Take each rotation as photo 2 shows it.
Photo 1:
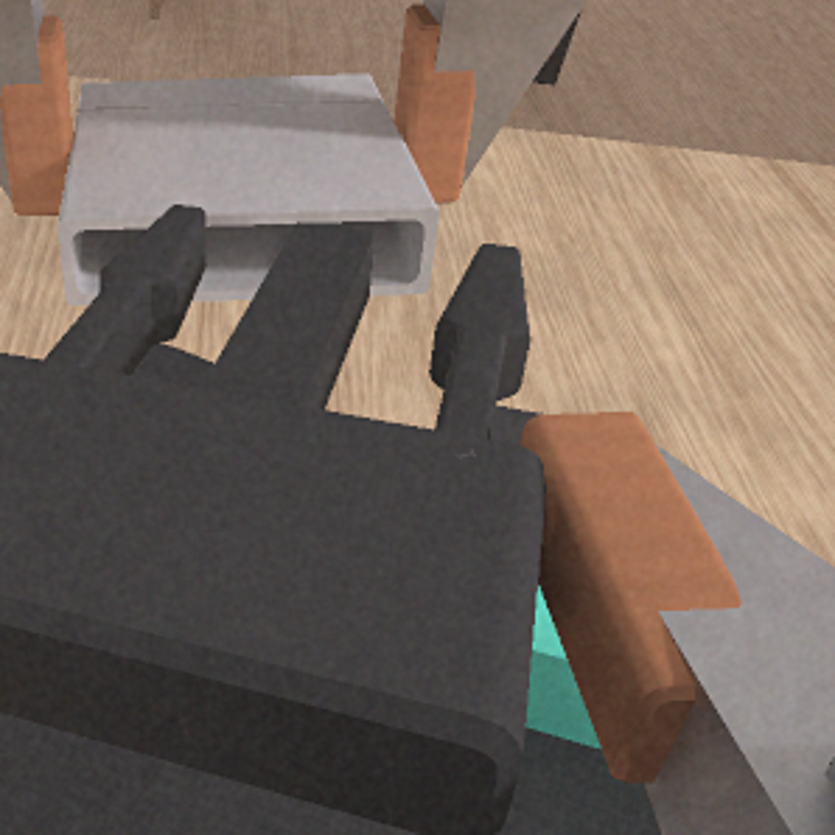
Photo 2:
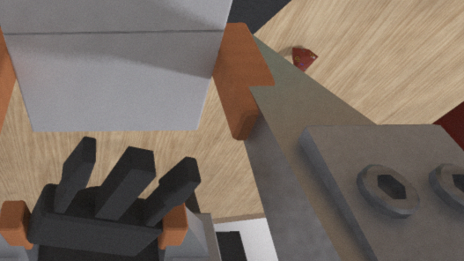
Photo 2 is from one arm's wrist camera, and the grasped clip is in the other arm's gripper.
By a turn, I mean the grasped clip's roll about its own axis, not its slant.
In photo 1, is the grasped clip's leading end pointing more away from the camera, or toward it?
Away
